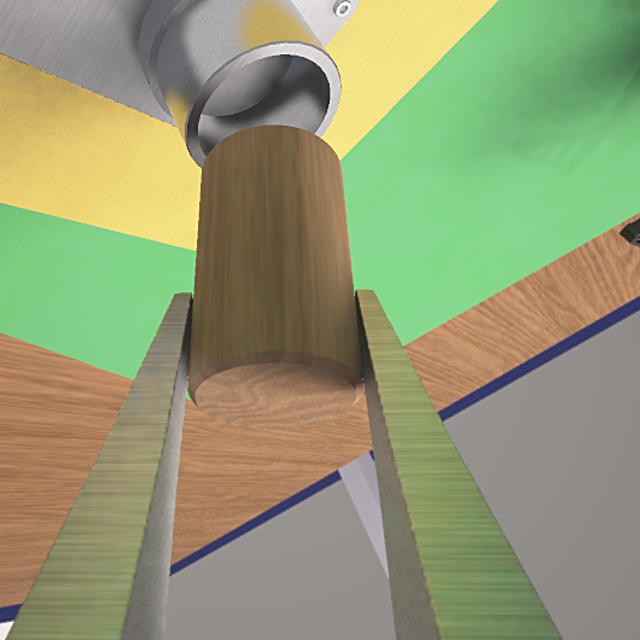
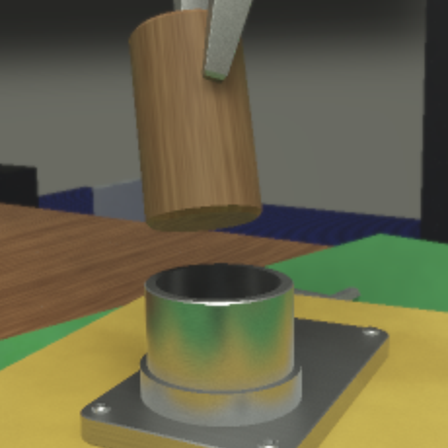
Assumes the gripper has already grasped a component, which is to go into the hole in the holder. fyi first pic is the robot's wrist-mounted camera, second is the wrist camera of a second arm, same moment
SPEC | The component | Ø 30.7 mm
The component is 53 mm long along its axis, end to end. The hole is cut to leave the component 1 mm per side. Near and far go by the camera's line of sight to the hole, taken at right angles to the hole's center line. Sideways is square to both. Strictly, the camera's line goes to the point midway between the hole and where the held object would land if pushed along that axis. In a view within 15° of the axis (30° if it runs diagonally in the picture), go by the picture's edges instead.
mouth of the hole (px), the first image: (265, 118)
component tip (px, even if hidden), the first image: (271, 175)
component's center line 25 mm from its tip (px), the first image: (272, 267)
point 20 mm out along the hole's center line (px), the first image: (299, 179)
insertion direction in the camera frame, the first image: [-0.35, -0.80, 0.48]
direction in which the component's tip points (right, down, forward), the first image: [0.01, -0.85, 0.53]
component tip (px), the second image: (204, 222)
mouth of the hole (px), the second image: (218, 281)
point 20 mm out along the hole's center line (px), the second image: (216, 205)
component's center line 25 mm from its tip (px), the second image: (194, 131)
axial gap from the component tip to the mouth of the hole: 15.0 mm
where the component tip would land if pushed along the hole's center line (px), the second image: (205, 277)
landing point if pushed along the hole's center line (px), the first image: (247, 130)

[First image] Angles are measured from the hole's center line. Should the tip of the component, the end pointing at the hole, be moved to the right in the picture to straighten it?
No

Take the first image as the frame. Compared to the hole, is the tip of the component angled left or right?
Right.

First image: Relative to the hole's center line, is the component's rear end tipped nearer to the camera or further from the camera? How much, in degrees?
10° nearer

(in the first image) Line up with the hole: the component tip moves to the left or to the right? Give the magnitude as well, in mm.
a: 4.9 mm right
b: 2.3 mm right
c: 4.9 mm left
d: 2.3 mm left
a

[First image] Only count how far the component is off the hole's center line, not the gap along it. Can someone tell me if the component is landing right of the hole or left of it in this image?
It's landing left of it.

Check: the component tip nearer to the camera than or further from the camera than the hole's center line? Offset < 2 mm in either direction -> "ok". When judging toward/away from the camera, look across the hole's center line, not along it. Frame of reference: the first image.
ok

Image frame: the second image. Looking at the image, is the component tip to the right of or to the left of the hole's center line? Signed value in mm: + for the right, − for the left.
-3.3

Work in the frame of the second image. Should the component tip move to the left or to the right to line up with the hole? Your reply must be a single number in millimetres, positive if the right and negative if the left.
3.3
